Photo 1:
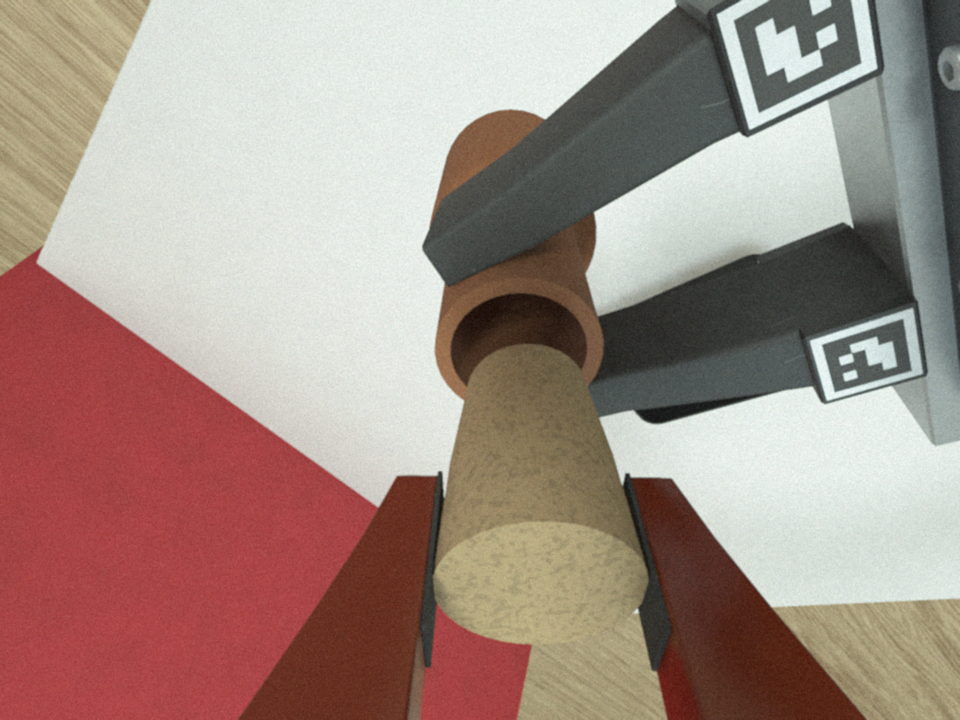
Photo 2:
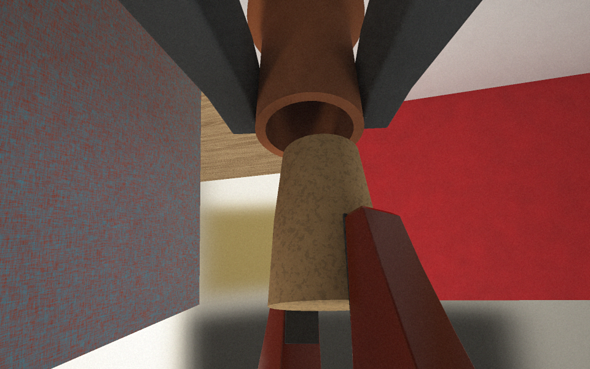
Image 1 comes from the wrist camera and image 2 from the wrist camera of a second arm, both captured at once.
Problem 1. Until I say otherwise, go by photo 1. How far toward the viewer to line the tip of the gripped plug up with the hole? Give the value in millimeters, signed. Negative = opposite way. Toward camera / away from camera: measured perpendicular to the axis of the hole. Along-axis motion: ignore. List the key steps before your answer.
Photo 1: tip at [526, 392], hole at [518, 353]
Photo 2: tip at [320, 157], hole at [309, 132]
Let g be the gap along the axis, d the offset away from photo 1's camera, and s the offset to the right in photo 1
s ≈ 0.9 mm
In photo 1 it looks 6.9 mm out along the axis: 0.57 g + 0.82 d - 0.01 s = 6.9
In photo 2 it looks 2.8 mm across the axis (right is positive): 0.91 d + 0.43 s = 2.8
Solving: g = 8.3 mm, d = 2.7 mm
=> 2.7
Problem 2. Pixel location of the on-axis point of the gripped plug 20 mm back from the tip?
[532, 480]
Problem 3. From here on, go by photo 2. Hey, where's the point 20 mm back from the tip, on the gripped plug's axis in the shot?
[324, 227]
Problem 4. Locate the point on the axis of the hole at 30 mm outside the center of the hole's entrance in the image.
[312, 234]
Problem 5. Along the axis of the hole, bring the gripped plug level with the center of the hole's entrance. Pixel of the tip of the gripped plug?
[319, 132]
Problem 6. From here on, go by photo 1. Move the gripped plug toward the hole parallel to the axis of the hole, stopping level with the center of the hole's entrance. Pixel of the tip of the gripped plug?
[524, 364]
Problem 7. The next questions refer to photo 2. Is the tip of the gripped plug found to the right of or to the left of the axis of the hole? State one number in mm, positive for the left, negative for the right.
-2.8
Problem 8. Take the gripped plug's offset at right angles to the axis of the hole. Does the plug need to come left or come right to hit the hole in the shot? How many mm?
Left, 2.8 mm
